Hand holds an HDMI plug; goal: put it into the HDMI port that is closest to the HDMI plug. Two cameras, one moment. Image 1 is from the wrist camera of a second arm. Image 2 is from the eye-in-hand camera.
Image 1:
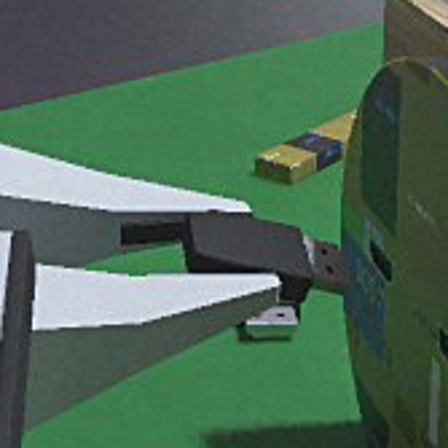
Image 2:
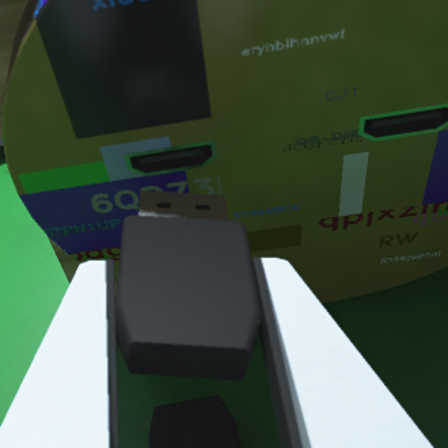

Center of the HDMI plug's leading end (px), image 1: (341, 272)
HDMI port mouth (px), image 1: (381, 262)
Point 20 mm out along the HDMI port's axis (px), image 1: (290, 271)
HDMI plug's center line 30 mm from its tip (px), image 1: (207, 245)
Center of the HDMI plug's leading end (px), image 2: (181, 203)
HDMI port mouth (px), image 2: (171, 159)
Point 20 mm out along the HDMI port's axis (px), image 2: (182, 253)
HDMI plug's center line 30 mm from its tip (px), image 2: (186, 335)
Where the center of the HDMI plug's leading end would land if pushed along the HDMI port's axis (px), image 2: (176, 163)
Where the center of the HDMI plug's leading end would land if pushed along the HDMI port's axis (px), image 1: (382, 268)
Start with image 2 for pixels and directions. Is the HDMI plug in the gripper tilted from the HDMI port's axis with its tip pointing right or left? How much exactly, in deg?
Right, 2.8°
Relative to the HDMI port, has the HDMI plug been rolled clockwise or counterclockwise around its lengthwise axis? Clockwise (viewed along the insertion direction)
Clockwise
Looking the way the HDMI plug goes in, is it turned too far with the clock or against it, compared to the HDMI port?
With it
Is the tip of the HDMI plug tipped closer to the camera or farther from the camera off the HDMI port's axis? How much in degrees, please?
Farther, 16.9°
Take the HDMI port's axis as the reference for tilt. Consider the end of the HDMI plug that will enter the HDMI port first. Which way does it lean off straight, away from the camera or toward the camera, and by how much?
Away from the camera, 16.9°
